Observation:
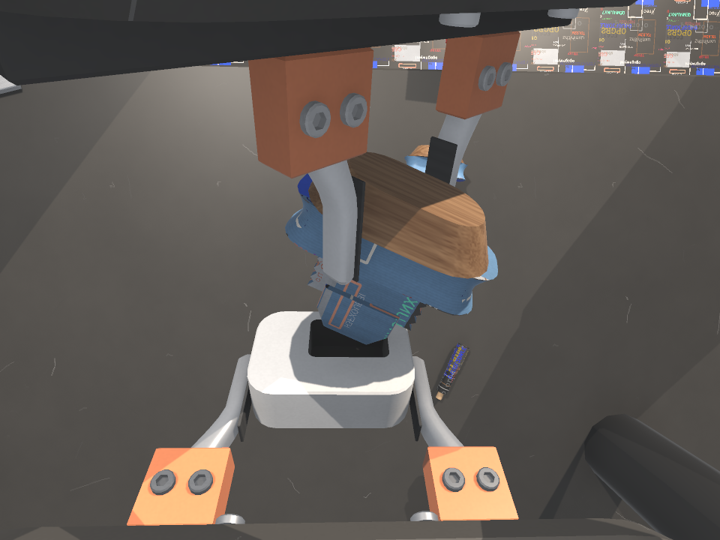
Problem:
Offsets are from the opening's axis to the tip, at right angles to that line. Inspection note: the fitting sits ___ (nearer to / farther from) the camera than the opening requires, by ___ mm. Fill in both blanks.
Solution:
Farther from, 2.6 mm

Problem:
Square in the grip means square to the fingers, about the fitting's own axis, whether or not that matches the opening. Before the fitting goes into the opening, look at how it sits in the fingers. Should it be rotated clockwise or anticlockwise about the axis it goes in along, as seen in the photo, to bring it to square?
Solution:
It should be rotated clockwise.

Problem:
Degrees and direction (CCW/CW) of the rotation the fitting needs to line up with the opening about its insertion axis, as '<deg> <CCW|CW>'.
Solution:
15 CCW

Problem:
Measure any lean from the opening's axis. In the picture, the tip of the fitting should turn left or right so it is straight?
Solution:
right

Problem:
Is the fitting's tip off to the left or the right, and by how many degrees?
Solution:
The left, 17°
